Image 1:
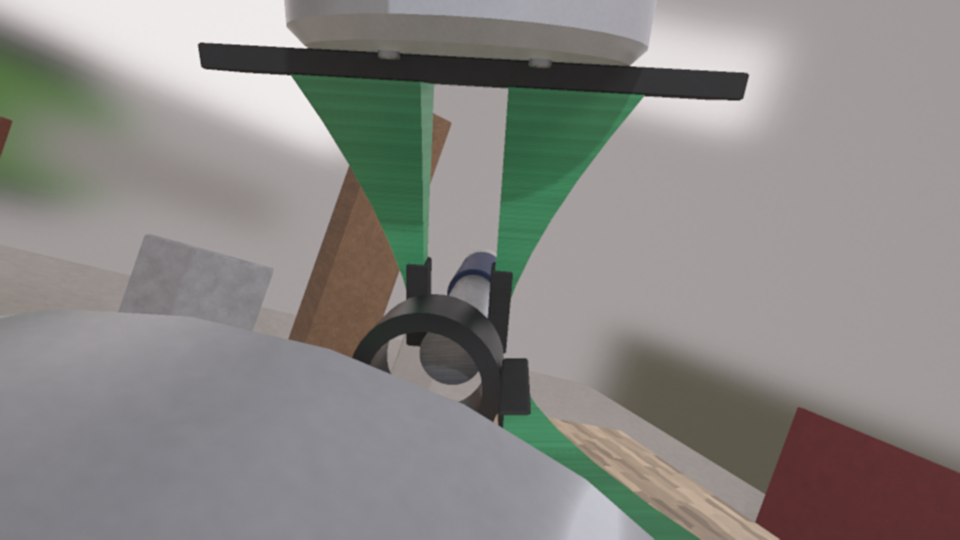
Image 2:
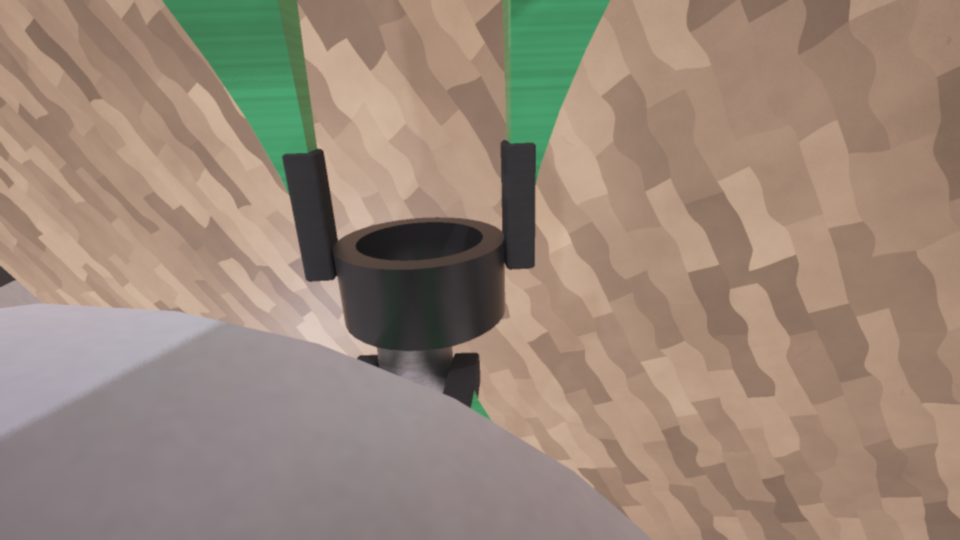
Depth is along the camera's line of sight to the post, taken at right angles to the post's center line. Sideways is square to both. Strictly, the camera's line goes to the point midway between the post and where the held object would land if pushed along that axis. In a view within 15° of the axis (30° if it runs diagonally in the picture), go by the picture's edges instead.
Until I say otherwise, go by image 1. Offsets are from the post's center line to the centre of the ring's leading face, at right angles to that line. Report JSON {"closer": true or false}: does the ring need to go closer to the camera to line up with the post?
{"closer": true}
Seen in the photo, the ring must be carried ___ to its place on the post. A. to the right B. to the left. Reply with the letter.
A
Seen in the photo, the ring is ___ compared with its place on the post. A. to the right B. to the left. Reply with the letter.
B
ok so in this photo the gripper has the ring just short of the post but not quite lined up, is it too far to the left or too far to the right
too far to the left
